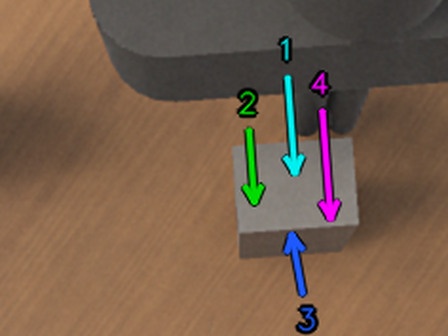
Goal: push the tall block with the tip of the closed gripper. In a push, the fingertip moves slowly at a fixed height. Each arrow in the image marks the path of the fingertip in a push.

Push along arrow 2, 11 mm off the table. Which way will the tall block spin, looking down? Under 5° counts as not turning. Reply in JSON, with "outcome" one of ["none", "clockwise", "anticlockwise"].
{"outcome": "anticlockwise"}
